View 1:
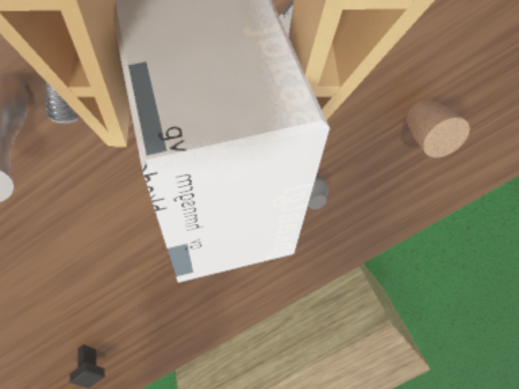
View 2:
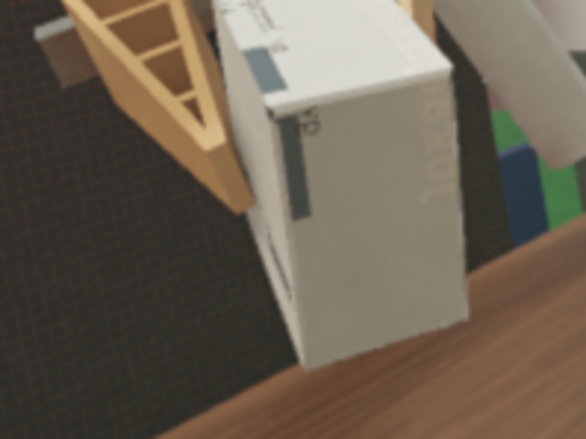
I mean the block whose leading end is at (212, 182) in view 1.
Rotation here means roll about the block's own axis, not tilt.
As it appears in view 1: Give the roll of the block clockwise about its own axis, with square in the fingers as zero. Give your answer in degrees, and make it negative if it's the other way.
-14
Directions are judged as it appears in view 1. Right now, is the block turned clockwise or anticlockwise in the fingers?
Anticlockwise
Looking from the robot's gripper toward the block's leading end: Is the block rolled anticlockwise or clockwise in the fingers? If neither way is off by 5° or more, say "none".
Anticlockwise
